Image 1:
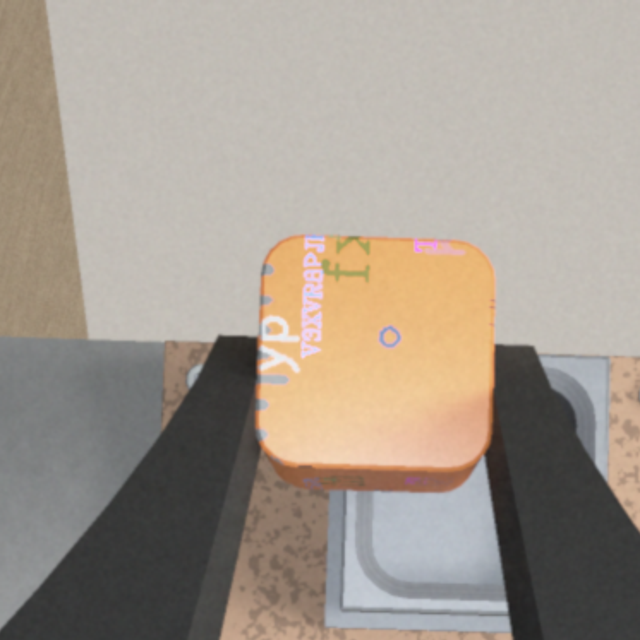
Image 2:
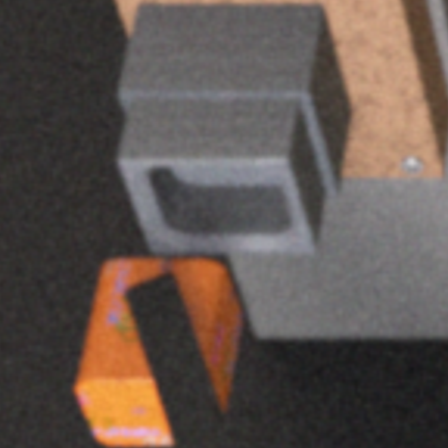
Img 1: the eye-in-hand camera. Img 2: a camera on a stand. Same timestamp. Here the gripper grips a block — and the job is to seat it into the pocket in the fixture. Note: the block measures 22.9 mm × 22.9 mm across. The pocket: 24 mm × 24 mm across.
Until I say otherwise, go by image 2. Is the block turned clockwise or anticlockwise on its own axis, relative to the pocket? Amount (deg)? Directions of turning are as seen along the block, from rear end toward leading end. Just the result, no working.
0 deg
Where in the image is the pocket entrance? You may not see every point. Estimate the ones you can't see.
(218, 208)
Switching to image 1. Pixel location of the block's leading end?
(374, 389)
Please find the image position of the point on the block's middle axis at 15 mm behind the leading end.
(375, 368)
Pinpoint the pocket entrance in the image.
(476, 481)
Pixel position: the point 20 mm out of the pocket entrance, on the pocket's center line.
(488, 464)
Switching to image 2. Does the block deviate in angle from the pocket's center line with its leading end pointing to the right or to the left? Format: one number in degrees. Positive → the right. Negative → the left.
0
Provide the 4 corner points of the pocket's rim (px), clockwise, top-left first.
(140, 172), (271, 172), (294, 244), (166, 244)
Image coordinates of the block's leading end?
(173, 291)
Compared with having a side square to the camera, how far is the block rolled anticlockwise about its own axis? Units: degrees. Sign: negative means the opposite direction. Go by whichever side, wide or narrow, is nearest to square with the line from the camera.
17
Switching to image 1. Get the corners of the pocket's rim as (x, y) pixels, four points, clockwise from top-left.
(377, 377), (579, 384), (575, 586), (370, 580)
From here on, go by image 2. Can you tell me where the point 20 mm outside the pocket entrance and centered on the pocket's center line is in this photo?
(199, 304)
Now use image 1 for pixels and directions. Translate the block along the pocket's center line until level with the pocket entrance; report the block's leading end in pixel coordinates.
(374, 402)
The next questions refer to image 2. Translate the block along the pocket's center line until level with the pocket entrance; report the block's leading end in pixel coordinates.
(182, 244)
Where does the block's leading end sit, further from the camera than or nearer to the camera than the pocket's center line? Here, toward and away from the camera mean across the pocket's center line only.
further
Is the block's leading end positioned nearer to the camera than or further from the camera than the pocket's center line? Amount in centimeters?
further, 1.43 cm
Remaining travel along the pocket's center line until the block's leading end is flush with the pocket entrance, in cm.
1.00 cm
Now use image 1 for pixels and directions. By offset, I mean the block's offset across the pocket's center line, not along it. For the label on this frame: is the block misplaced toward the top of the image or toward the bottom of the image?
Top
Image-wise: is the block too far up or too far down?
Too far up
